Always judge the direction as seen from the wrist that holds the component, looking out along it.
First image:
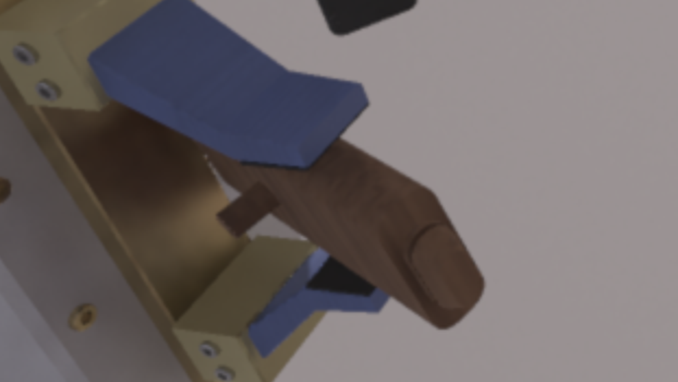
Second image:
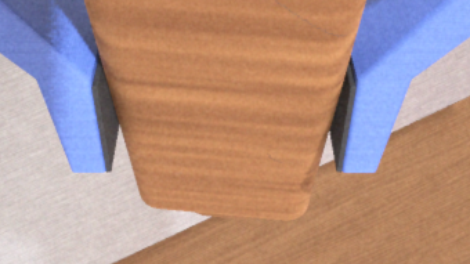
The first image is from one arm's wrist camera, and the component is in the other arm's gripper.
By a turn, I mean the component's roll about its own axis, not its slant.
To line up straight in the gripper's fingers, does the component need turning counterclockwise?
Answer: yes
